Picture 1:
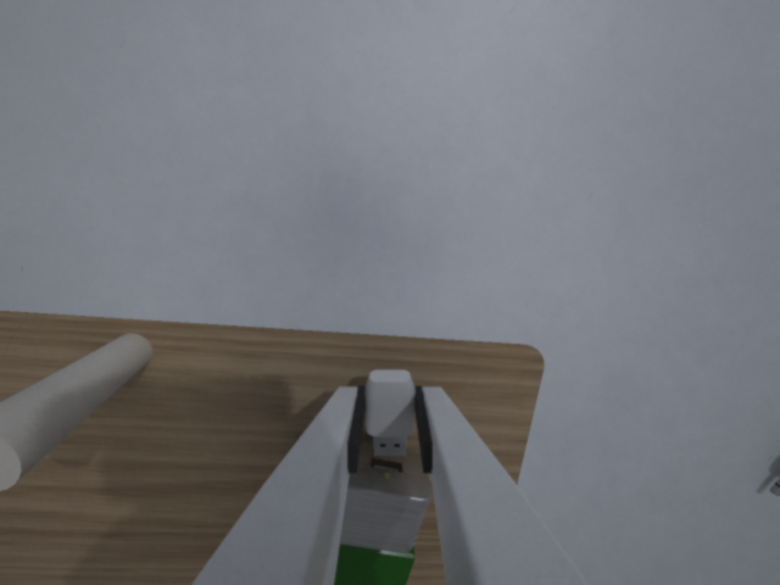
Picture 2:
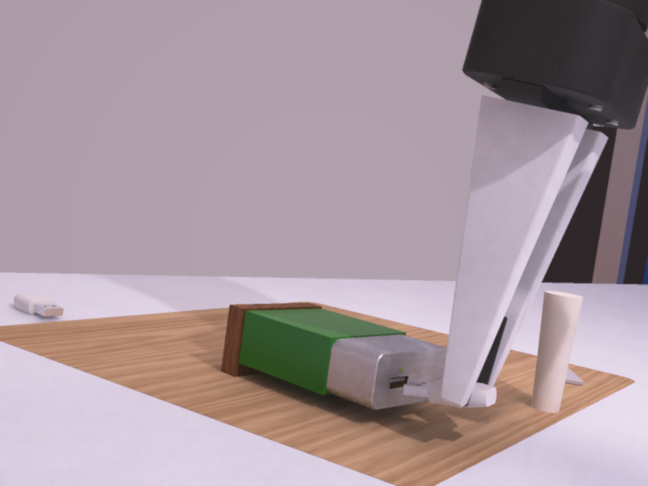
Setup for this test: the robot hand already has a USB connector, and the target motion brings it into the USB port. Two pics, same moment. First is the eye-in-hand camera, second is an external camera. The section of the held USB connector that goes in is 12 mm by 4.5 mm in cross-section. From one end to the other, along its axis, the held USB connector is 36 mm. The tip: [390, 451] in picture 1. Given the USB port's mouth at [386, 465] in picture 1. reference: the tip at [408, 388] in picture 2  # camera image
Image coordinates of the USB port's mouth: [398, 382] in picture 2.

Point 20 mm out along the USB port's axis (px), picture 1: [399, 421]
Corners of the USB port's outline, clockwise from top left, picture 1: [370, 457], [401, 463], [402, 472], [370, 467]
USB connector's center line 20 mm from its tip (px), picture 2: [453, 392]
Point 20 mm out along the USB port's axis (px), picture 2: [436, 395]
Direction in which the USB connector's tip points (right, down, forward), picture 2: [-0.88, -0.01, 0.48]
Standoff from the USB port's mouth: 5.5 mm
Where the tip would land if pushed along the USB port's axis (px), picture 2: [398, 384]
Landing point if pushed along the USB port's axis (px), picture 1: [386, 463]
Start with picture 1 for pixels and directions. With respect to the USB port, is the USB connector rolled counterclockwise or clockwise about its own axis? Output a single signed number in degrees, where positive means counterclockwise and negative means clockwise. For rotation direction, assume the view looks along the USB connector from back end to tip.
-0.7
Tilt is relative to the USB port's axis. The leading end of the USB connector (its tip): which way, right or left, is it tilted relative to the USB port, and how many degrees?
Right, 11.6°
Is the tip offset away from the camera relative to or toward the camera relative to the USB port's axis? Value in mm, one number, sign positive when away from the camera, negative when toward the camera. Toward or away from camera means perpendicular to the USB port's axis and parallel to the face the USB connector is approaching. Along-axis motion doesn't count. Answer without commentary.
+1.1
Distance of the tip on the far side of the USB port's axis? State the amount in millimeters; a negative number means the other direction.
+1.1
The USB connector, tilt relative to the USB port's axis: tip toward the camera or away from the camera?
Away
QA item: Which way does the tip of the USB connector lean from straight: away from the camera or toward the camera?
The tip leans 11.7° away from the camera.
